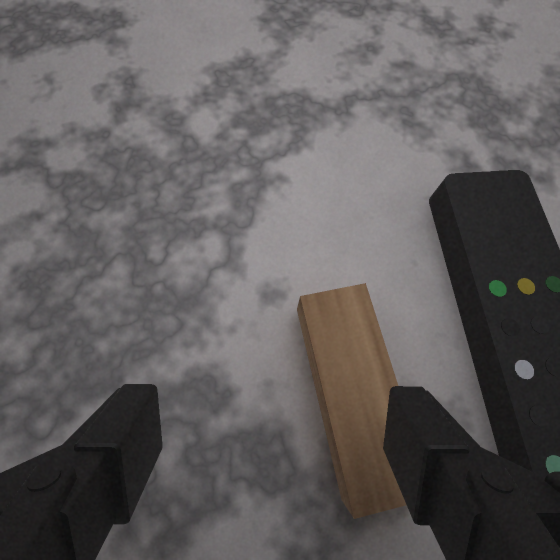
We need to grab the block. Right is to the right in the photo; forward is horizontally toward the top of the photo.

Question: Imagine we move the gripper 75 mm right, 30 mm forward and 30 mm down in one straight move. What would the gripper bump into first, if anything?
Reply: The block

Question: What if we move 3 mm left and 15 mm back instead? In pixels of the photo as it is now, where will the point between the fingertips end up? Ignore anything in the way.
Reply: (261, 482)

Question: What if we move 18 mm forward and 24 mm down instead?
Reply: (274, 359)
